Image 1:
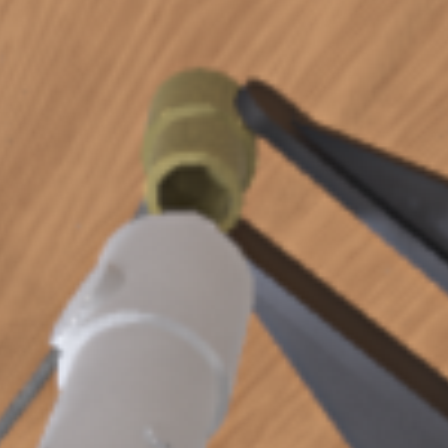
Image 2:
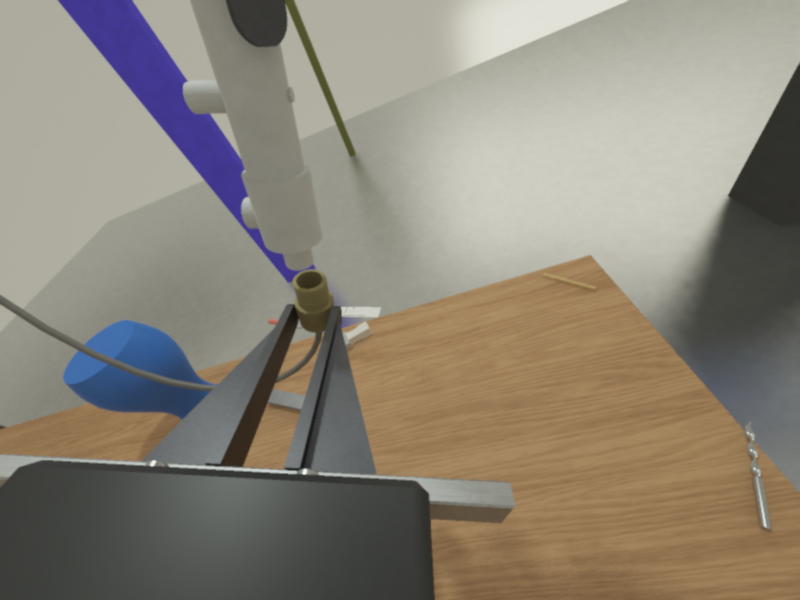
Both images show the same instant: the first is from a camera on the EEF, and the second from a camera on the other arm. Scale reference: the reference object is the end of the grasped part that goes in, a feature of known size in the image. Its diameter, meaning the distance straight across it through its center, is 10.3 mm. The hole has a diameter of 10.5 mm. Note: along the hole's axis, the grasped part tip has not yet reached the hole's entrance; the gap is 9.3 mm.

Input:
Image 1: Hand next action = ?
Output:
Tilt the grasped part's back end 5 degrees right, pivoting on its leading end. Shift the grasped part 2.0 mm towards the camera. Then push it straight in.
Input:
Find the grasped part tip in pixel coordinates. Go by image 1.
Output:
(188, 245)
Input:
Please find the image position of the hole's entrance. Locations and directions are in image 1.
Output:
(194, 198)
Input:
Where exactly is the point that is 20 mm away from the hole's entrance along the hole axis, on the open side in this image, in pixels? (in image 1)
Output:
(184, 274)
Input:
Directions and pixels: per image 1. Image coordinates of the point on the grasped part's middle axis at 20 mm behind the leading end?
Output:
(163, 324)
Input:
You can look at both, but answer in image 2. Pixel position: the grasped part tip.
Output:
(300, 263)
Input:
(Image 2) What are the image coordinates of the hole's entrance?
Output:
(309, 279)
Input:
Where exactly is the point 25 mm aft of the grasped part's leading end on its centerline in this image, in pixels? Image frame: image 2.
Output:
(283, 198)
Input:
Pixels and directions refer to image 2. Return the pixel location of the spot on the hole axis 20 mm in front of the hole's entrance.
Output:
(299, 237)
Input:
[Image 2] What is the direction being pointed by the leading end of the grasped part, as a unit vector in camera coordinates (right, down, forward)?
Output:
[0.02, 0.73, 0.68]
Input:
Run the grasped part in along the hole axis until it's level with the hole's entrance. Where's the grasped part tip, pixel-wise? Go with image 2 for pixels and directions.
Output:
(304, 281)
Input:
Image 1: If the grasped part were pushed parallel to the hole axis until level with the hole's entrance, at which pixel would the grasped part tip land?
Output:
(193, 211)
